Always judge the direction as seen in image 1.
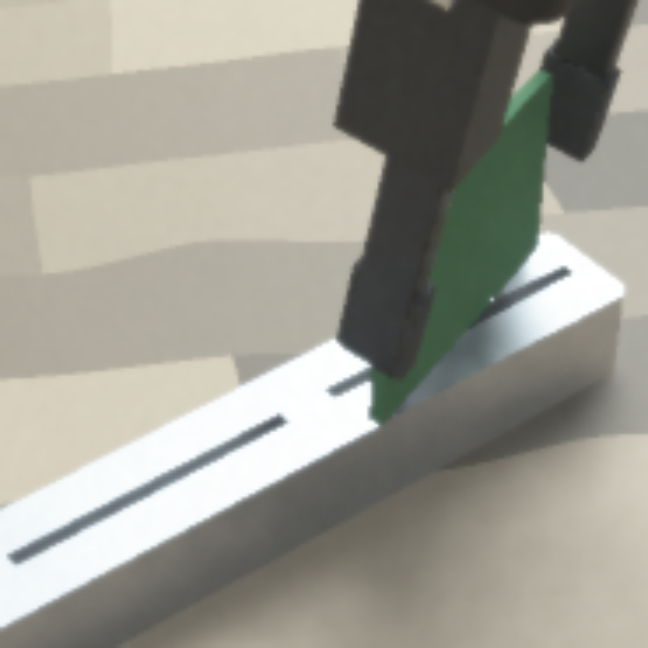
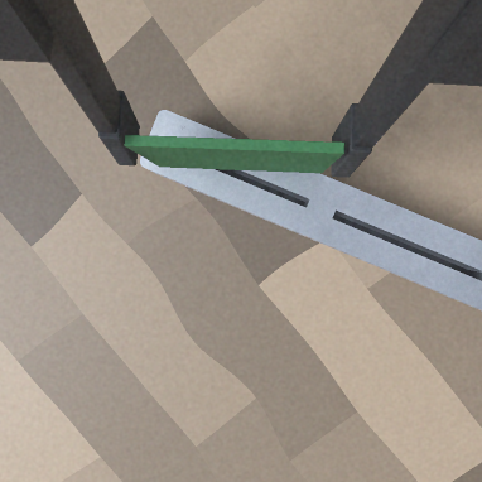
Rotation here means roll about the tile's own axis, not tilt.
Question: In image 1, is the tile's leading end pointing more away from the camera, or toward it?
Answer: Away
